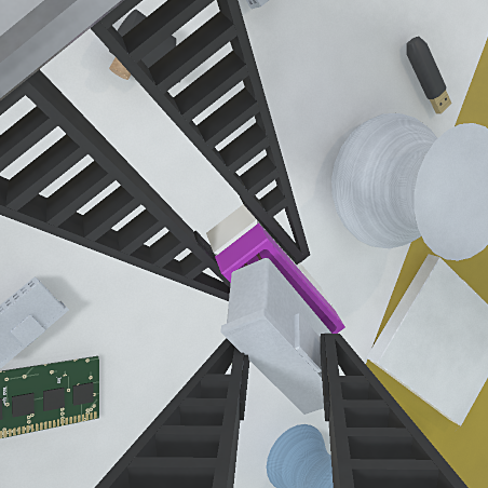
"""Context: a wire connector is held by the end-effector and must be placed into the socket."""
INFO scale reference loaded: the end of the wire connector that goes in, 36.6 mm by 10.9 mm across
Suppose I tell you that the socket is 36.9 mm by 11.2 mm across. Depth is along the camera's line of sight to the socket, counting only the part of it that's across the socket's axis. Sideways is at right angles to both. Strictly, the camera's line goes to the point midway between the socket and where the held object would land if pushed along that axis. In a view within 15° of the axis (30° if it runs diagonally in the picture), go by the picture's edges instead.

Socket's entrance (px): (287, 302)
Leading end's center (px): (286, 307)
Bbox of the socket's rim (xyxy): [231, 247, 338, 351]
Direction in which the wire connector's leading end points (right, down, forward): [0.00, -0.66, 0.75]
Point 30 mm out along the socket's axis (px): (325, 375)
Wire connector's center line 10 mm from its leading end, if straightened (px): (298, 330)
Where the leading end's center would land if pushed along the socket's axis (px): (281, 297)
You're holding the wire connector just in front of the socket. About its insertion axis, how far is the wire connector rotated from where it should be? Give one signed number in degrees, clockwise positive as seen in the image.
+2°
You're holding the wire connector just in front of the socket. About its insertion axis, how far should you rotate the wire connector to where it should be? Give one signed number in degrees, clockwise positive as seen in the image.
-2°
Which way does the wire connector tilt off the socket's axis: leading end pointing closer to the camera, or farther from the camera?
Closer
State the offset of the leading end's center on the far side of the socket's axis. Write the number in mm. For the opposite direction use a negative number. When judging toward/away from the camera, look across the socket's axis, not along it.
-2.6
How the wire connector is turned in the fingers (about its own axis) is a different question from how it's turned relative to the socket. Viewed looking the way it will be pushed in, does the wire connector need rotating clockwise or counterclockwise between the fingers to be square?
clockwise
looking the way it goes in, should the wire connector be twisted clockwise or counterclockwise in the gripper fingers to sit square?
clockwise
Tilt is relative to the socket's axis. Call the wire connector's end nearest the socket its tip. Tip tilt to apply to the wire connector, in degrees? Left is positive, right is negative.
+20°
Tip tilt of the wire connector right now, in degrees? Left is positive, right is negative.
-20°
